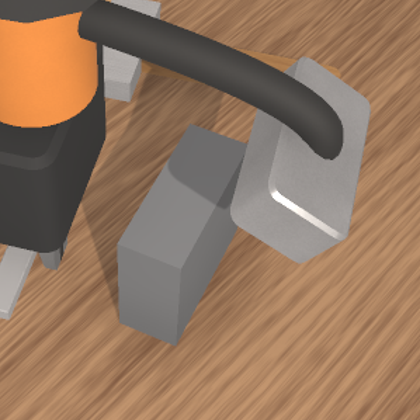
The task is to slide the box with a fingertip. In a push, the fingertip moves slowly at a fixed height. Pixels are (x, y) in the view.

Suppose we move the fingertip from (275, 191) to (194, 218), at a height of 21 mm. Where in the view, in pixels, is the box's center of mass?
(182, 236)

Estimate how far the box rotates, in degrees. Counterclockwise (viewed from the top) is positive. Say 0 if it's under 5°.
30
